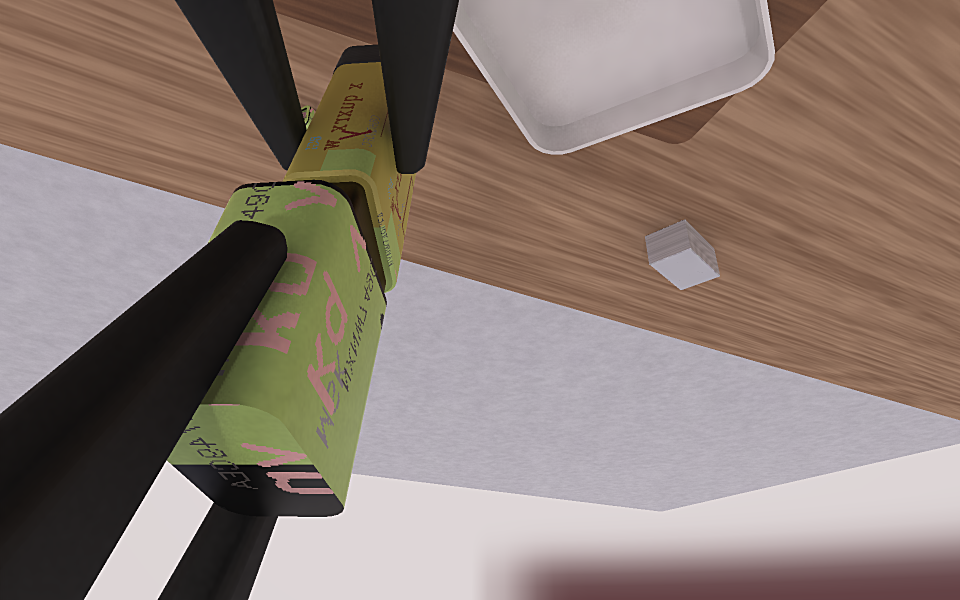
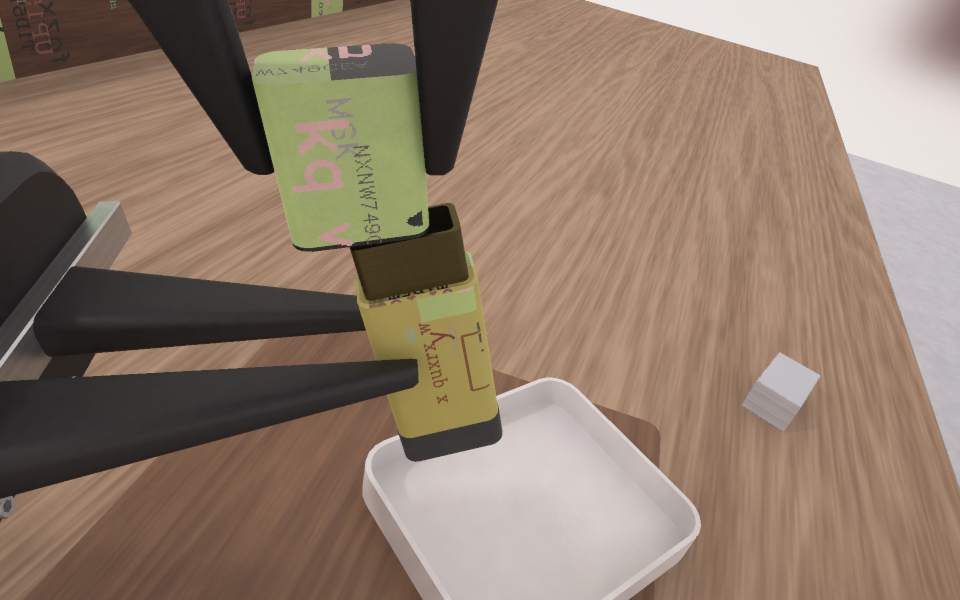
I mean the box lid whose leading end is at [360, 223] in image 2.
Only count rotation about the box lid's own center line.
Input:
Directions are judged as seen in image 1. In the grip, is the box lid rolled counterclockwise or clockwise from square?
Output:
Counterclockwise

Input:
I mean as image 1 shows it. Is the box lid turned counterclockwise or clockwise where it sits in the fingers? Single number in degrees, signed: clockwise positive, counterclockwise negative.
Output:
-13

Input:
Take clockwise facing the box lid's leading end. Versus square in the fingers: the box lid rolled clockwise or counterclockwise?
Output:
Clockwise
